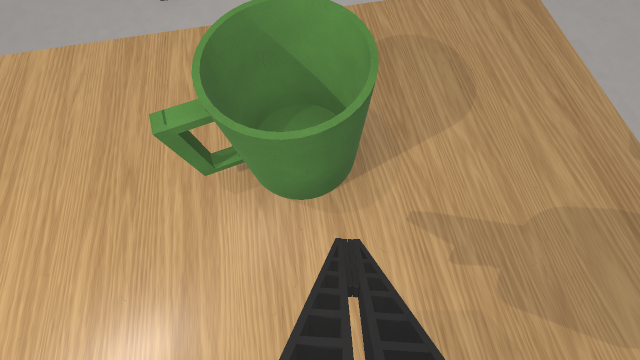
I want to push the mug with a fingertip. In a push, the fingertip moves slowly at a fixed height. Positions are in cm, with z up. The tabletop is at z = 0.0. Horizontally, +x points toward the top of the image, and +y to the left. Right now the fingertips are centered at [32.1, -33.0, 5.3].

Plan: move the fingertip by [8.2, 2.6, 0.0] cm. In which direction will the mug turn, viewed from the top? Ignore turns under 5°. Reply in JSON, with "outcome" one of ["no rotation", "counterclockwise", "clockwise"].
{"outcome": "counterclockwise"}

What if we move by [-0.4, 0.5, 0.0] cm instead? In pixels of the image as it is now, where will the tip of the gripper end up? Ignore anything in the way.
[338, 251]

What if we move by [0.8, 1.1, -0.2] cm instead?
[324, 226]

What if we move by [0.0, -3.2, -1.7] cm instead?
[404, 246]

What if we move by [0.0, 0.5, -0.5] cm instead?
[336, 244]

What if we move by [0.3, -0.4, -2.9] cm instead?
[350, 243]

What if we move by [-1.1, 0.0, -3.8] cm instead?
[342, 268]
